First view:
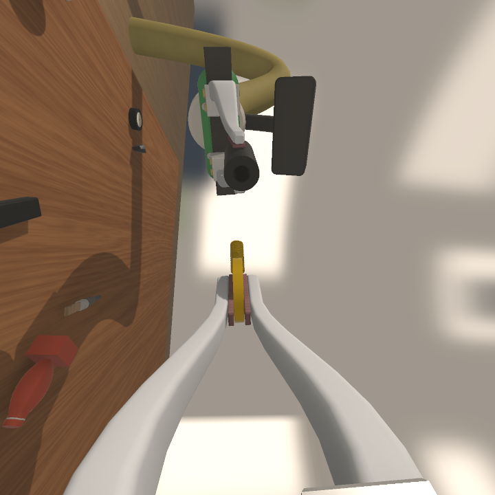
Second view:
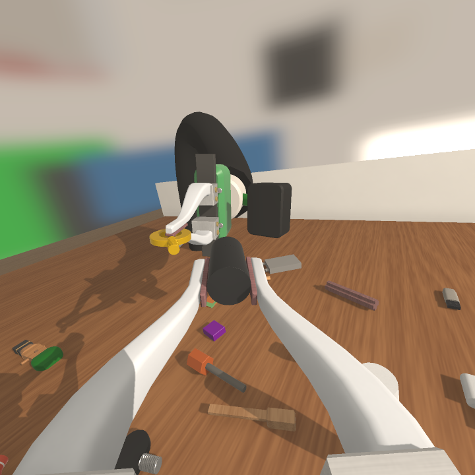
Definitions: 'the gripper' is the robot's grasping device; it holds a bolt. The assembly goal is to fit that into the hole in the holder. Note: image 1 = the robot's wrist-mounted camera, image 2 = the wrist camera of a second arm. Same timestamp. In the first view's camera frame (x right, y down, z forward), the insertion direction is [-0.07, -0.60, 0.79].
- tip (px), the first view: [236, 243]
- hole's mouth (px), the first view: [241, 174]
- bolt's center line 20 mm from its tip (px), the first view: [238, 283]
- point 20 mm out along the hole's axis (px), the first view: [244, 193]
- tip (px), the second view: [174, 249]
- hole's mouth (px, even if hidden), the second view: [226, 251]
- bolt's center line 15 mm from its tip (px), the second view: [171, 240]
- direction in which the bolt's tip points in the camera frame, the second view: [0.34, 0.31, -0.89]
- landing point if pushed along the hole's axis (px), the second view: [168, 260]
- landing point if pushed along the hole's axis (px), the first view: [235, 229]
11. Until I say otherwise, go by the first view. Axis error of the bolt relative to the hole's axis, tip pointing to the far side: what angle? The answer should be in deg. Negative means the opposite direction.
-16
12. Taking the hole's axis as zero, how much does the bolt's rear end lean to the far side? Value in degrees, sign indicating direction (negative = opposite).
16
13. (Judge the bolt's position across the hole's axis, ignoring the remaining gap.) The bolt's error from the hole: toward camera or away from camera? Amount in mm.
Away from camera, 27.3 mm.
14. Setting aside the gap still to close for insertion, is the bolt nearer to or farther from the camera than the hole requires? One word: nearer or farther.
farther
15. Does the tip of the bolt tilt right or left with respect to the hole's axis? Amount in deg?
1° right
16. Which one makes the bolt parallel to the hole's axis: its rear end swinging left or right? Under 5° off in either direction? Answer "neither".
neither
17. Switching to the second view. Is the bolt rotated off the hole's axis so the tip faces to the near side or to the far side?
near side
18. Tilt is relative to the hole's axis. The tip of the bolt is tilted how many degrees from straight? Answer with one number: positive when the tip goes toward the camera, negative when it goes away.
+5°
